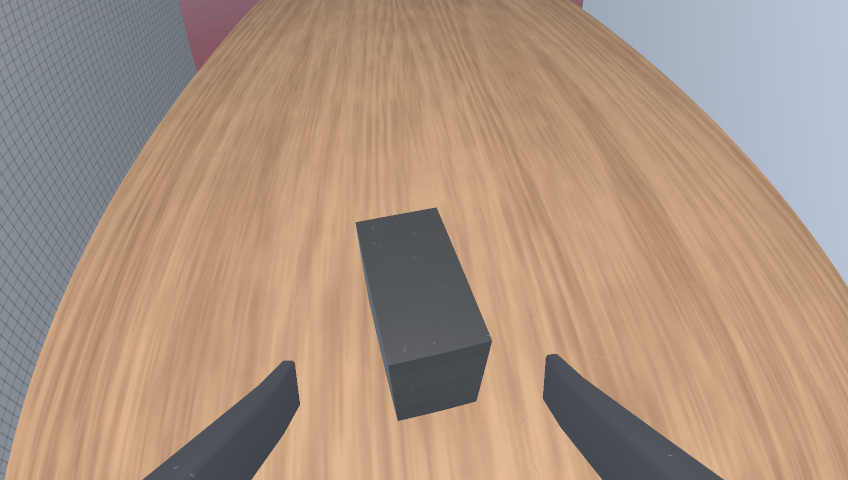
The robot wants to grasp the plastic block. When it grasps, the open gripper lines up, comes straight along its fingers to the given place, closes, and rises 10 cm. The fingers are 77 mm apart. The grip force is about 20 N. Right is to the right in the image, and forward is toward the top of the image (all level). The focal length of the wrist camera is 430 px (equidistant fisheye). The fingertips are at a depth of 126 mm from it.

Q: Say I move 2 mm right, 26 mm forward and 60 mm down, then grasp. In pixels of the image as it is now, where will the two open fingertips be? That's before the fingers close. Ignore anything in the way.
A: [343, 387] and [511, 383]

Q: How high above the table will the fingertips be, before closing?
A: 15 mm

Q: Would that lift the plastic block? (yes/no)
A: yes

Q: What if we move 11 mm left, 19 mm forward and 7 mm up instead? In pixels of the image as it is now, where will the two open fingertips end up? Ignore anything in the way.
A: [270, 318] and [507, 315]

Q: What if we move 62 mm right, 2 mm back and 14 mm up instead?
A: [504, 373] and [725, 346]
